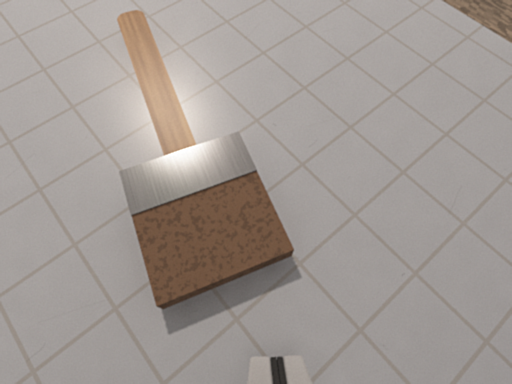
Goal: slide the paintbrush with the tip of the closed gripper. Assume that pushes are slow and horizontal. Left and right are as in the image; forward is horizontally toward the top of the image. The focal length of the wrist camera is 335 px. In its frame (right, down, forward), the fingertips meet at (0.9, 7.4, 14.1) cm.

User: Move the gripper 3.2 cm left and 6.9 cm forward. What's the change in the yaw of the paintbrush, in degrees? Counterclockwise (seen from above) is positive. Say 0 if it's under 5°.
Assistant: 0
